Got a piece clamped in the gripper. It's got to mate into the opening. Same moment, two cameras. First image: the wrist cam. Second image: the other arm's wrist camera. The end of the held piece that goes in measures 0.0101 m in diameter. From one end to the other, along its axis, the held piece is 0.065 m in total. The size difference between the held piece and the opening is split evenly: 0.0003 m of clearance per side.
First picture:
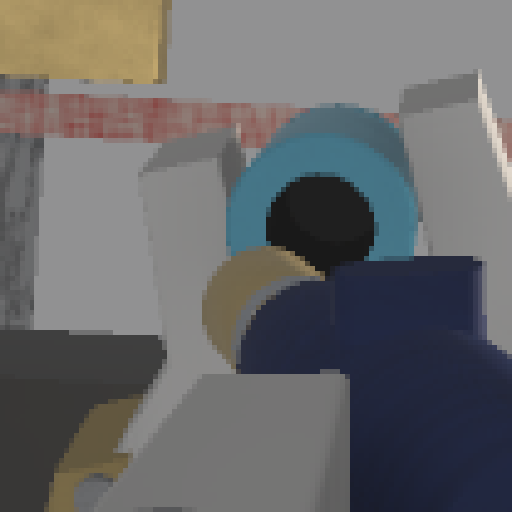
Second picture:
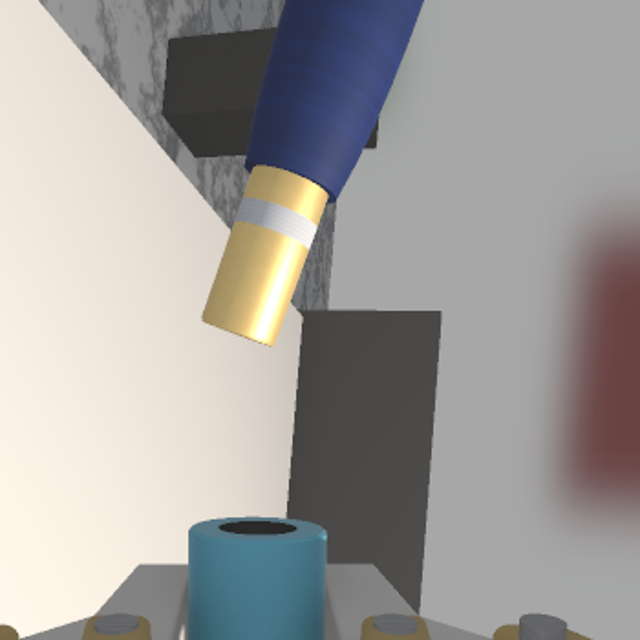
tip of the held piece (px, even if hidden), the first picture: (261, 306)
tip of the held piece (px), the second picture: (237, 334)
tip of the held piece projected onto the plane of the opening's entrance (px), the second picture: (234, 528)
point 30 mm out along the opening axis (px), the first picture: (287, 297)
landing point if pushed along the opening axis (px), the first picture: (292, 246)
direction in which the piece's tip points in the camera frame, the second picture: [-0.34, 0.93, 0.13]
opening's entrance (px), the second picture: (257, 527)
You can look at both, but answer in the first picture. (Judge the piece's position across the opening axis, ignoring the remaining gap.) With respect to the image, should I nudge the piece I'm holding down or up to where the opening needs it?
up
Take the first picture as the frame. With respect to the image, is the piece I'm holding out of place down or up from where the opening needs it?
down
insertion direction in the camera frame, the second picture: [-0.02, 1.00, 0.08]
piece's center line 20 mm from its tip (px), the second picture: (290, 182)
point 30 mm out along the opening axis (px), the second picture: (261, 300)
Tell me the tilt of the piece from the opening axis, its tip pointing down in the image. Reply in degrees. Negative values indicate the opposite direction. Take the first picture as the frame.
1
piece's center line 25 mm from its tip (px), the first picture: (339, 378)
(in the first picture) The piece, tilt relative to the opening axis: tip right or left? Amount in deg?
19 degrees left
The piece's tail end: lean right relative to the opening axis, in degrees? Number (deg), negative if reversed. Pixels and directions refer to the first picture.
19
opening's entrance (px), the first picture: (320, 228)
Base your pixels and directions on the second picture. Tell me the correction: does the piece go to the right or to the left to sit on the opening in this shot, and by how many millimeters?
To the right, 3 millimeters
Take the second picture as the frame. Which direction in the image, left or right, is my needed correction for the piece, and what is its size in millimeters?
Right, 3 mm
